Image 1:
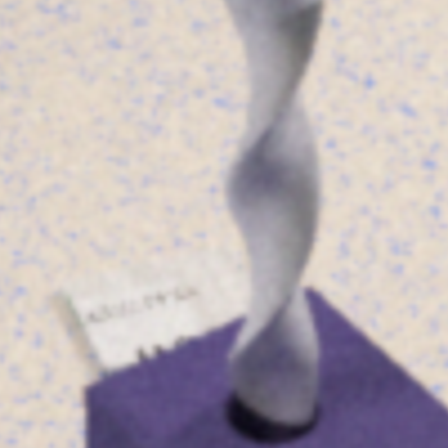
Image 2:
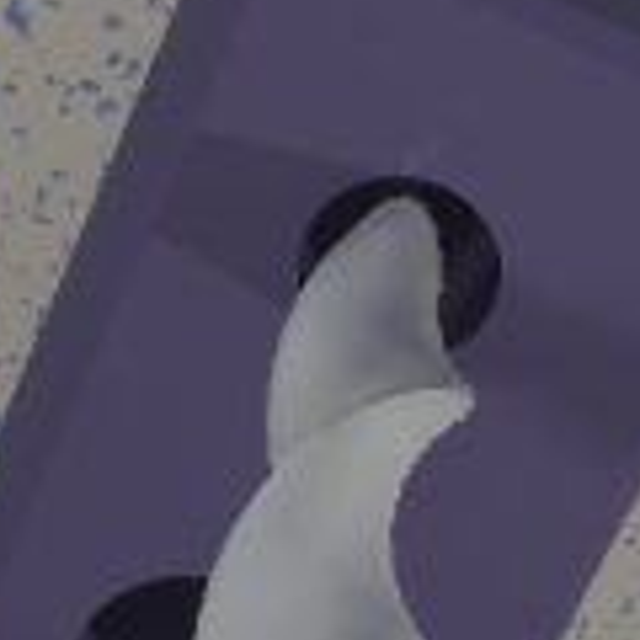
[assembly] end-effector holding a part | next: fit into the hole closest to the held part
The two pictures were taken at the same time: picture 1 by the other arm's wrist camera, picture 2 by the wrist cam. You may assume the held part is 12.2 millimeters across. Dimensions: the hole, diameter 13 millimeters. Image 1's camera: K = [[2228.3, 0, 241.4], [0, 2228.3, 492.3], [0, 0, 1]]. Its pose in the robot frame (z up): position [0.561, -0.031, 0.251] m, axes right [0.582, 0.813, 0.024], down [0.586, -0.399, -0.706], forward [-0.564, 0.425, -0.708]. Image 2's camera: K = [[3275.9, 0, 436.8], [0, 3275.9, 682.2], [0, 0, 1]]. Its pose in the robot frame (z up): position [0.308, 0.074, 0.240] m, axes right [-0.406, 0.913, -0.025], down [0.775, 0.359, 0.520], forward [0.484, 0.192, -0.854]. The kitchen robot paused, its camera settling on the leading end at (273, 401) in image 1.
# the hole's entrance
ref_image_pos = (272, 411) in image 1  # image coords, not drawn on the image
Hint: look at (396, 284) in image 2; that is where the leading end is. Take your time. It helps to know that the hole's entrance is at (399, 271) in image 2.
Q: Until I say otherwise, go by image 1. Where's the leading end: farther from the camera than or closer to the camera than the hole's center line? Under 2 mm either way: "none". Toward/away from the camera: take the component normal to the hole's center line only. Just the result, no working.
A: none
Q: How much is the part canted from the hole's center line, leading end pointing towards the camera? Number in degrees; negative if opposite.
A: -3
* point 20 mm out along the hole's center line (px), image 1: (277, 295)
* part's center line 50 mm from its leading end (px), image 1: (272, 99)
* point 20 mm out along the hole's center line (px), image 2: (387, 412)
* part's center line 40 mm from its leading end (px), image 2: (325, 593)
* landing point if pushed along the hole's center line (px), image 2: (397, 272)
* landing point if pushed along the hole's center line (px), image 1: (272, 411)
